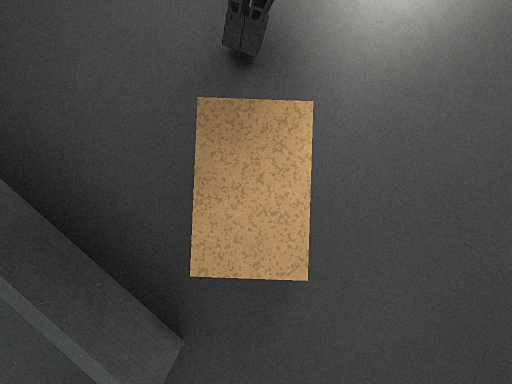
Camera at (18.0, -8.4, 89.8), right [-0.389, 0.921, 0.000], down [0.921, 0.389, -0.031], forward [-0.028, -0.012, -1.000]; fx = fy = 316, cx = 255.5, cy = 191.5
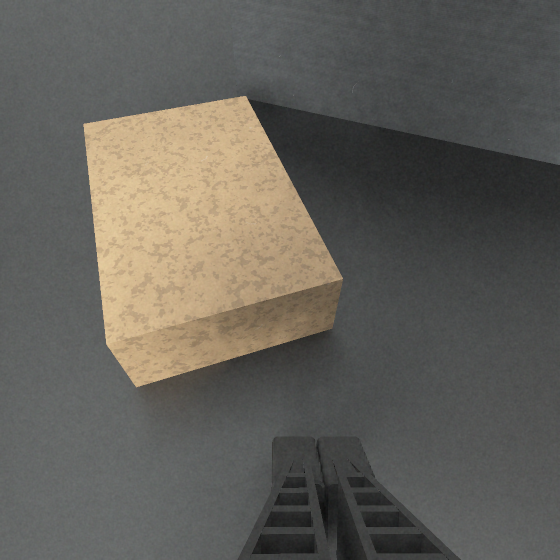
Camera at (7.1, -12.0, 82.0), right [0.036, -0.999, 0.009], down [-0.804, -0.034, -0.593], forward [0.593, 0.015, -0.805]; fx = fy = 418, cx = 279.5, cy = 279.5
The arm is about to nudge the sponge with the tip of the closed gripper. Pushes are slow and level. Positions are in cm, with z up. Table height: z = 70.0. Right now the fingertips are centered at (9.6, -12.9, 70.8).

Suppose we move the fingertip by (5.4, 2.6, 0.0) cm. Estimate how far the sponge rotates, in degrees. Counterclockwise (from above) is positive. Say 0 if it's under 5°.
0
